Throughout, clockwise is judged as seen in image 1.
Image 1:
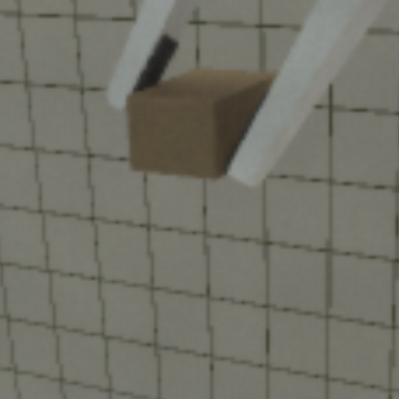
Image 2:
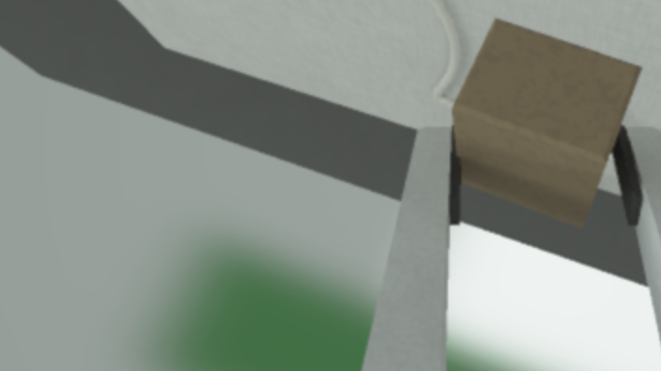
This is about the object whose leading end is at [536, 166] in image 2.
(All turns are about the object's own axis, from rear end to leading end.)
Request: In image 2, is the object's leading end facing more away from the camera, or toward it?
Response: away
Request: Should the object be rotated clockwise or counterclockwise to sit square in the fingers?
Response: clockwise
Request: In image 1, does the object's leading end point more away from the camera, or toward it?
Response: toward
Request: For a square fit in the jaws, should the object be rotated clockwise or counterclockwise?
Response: clockwise
